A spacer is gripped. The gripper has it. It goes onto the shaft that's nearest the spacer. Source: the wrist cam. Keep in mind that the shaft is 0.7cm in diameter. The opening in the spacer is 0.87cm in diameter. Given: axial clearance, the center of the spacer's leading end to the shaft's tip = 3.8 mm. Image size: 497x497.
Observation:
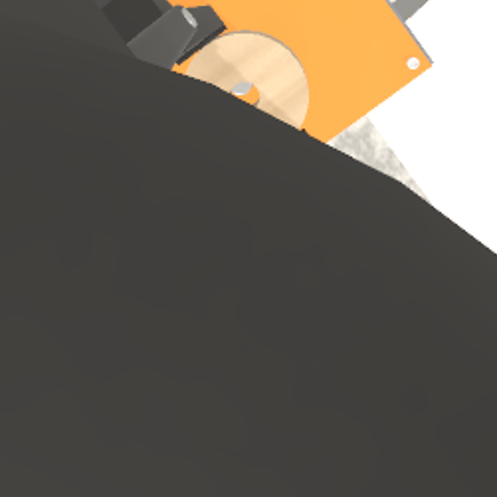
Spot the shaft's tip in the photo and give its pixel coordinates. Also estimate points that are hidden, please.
(239, 84)
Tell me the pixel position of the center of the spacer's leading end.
(246, 91)
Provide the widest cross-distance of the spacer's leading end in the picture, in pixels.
123 px
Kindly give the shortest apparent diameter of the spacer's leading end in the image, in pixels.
118 px
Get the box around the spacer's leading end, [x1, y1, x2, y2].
[185, 29, 308, 149]
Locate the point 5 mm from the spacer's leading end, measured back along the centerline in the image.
(245, 95)
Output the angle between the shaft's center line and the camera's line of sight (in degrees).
11.8 degrees
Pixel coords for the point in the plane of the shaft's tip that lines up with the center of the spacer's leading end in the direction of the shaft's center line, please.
(247, 89)
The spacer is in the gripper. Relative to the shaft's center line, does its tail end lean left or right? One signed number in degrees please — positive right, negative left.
3.1
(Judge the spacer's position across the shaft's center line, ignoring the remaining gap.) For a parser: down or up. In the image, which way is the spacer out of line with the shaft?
down
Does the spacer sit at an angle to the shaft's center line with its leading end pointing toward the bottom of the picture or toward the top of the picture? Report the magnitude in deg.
Up, 4.9 degrees
